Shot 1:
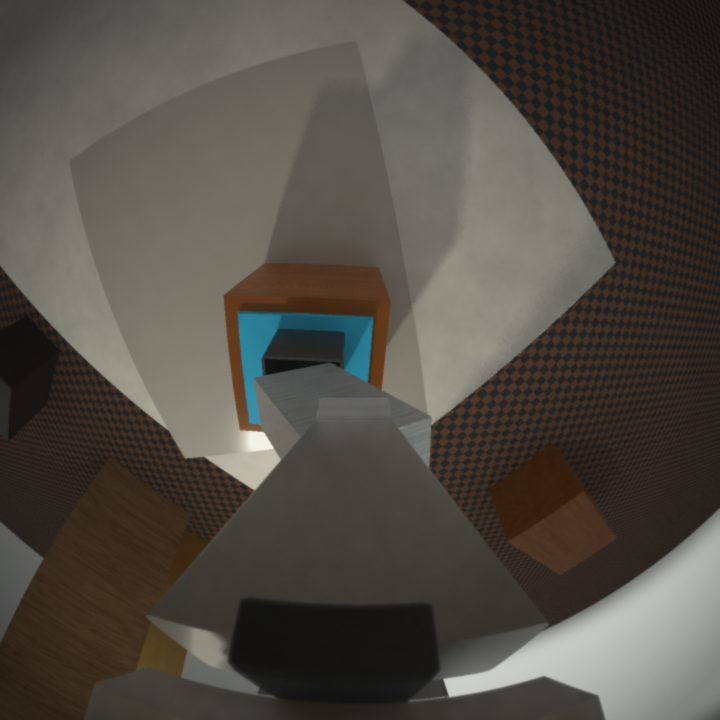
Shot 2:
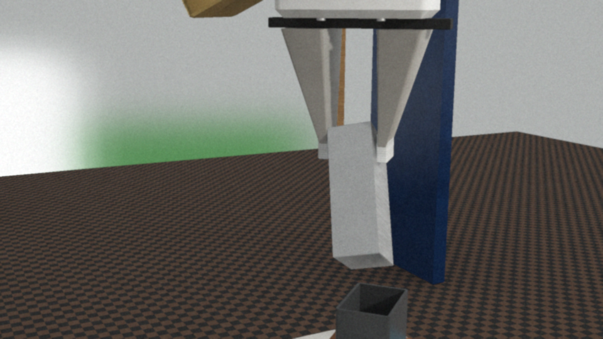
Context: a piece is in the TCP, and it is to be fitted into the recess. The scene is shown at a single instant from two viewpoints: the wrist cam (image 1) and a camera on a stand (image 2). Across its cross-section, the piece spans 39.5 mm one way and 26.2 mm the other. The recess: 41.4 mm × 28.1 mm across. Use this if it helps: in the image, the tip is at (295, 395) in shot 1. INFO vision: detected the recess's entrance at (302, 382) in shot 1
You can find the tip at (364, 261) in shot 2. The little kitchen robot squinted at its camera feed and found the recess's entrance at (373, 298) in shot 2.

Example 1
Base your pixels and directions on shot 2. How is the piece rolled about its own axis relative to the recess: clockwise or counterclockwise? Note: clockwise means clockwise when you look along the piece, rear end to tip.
Counterclockwise
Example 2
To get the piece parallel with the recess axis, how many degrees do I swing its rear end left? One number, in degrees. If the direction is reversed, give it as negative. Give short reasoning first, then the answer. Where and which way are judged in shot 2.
Tip at (364, 261)
50 mm back along its center line: (359, 178)
If it were straight, that would be at (366, 176)
The difference has a component of 7.5 px left
At about 1.74 px/mm, that's 7.5 / 1.74 = 4.3 mm
Its rear end leans asin(4.3 / 50) = 5° that way, so its tip points right
Answer: -5
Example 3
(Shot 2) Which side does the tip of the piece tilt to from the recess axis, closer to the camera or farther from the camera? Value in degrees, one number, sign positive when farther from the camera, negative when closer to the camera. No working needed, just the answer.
-30
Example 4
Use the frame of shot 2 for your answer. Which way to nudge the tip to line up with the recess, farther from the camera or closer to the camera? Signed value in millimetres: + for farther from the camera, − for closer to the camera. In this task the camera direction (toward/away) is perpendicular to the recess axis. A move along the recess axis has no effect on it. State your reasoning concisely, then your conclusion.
Shot 2: tip at (364, 261), recess at (373, 298)
Shot 1: tip at (295, 395), recess at (302, 382)
Let g be the gap along the axis, d the offset away from shot 2's camera, and s the offset to the right in shot 2
s ≈ -5.7 mm
In shot 2 it looks 20.7 mm out along the axis: 0.93 g + 0.37 d = 20.7
In shot 1 it looks -1.6 mm across the axis (right is positive): 0.87 d + 0.49 s = -1.6
Solving: g = 21.7 mm, d = 1.4 mm
Answer: -1.4
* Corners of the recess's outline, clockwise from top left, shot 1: (264, 358), (340, 362), (338, 405), (267, 401)
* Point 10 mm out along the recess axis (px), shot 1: (299, 392)
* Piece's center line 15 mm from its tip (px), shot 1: (306, 405)
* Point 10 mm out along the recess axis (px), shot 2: (373, 282)
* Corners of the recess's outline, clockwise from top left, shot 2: (360, 283), (405, 290), (387, 316), (338, 308)
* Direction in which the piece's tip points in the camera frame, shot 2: [0.03, 0.95, -0.32]
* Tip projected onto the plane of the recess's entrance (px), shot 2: (363, 297)
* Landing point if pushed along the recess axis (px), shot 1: (301, 373)
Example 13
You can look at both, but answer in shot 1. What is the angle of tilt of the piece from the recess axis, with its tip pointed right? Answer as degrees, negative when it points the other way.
-23
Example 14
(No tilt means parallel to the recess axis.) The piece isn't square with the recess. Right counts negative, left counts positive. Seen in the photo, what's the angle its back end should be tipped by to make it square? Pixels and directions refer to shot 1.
23°
